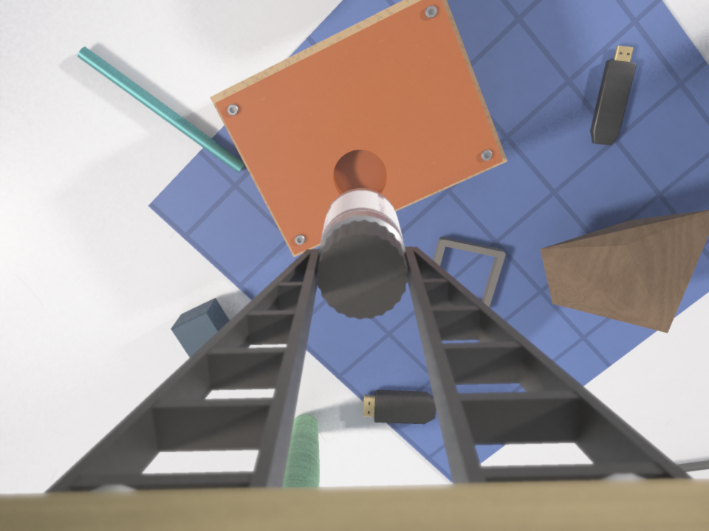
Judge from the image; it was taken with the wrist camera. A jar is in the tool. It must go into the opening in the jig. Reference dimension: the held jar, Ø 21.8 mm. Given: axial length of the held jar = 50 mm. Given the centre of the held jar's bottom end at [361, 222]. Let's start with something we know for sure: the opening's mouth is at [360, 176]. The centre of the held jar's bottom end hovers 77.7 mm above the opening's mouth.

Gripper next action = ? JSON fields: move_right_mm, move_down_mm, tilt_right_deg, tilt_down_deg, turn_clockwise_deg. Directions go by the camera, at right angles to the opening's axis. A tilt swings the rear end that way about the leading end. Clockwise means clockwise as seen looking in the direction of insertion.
{"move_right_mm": -0.1, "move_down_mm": 0.0, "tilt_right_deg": 0, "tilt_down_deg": 0, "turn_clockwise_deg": 0}
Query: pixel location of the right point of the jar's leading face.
[390, 222]
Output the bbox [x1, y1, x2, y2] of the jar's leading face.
[332, 193, 390, 249]
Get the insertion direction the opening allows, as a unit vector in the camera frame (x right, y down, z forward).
[0.00, -0.33, 0.94]
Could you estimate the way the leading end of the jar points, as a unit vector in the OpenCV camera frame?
[0.00, -0.33, 0.94]
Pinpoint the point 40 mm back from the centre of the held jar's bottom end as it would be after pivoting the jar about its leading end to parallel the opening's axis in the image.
[362, 263]
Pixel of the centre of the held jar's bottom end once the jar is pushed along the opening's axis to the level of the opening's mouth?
[360, 176]
